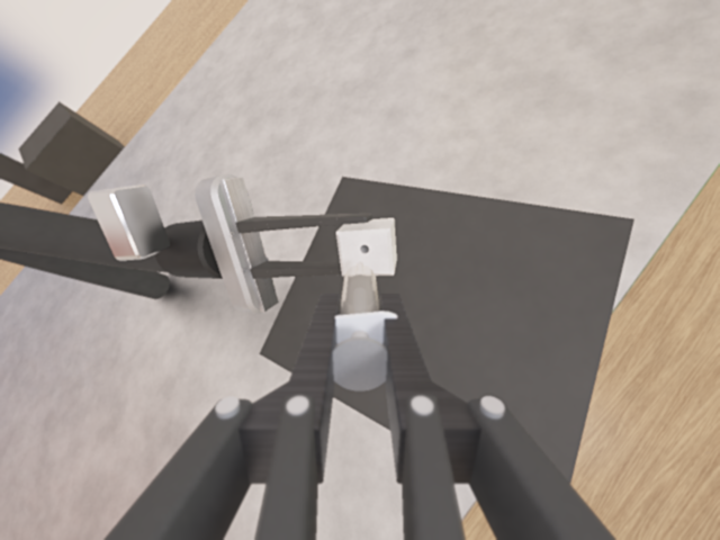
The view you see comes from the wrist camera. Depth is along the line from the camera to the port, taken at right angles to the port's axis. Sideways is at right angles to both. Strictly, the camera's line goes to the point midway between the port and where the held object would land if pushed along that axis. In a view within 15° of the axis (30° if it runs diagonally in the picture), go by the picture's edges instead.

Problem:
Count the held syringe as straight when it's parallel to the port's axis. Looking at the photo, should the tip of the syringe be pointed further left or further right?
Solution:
It should be pointed further right.
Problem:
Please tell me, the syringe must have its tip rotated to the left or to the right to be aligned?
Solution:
To the right.
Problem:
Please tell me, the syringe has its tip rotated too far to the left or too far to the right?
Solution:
Too far to the left.
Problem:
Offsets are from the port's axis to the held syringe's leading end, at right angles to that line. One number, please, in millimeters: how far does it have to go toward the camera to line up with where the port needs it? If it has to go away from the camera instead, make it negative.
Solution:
+3.7 mm
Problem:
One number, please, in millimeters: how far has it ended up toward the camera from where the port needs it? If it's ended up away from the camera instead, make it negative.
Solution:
-3.7 mm
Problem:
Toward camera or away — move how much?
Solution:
3.7 mm toward the camera.
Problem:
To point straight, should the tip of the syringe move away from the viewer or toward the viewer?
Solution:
toward
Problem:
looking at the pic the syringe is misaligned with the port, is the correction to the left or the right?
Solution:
to the left
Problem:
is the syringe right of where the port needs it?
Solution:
yes
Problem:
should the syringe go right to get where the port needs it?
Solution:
no
